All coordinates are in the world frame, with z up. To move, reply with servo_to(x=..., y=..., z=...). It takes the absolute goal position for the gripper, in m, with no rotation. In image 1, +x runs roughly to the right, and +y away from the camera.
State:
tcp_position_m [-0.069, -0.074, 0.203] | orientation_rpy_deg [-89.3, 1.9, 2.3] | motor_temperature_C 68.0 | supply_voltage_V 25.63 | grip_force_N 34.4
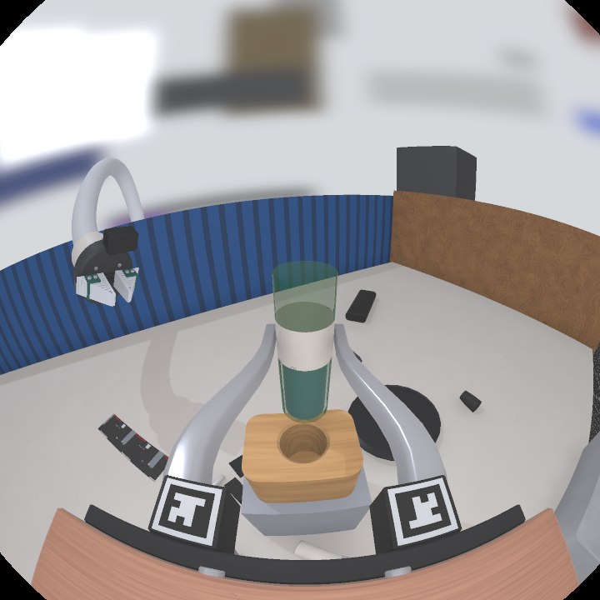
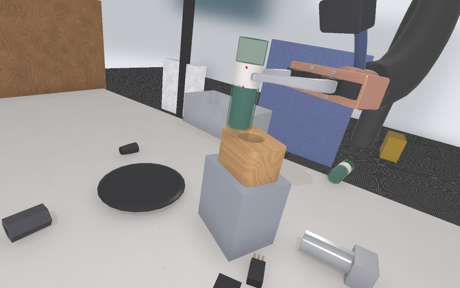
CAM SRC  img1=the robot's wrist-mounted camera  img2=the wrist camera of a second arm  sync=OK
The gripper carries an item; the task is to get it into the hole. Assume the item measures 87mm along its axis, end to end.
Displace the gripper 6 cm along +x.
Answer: servo_to(x=-0.009, y=-0.074, z=0.203)

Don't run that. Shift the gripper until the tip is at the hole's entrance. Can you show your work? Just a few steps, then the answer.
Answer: Now at [-0.069, -0.074, 0.203]
Move by [-0.001, -0.018, -0.012]
x: -0.069 - 0.001 = -0.070
y: -0.074 - 0.018 = -0.092
z: 0.203 - 0.012 = 0.191
So: servo_to(x=-0.070, y=-0.092, z=0.191)
